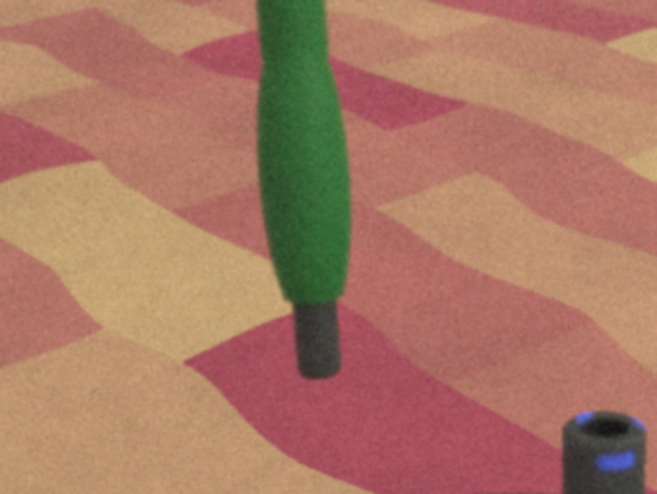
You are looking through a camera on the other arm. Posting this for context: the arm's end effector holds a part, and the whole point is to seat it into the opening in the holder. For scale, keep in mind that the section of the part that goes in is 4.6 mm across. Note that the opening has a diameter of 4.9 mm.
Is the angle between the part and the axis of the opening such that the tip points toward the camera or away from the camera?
Toward

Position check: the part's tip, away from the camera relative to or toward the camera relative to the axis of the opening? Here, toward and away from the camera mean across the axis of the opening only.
Away

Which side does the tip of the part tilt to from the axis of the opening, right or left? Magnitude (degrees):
Right, 2°
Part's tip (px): (320, 373)
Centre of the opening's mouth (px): (604, 426)
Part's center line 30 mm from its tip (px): (297, 85)
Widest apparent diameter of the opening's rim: 48 px
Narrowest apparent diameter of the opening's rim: 20 px
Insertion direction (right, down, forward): [0.00, 0.96, 0.28]
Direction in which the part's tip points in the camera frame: [0.03, 0.97, 0.25]

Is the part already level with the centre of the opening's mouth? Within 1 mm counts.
No
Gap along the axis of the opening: 4.3 mm
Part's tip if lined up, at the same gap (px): (604, 387)
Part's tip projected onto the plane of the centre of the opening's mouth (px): (322, 411)
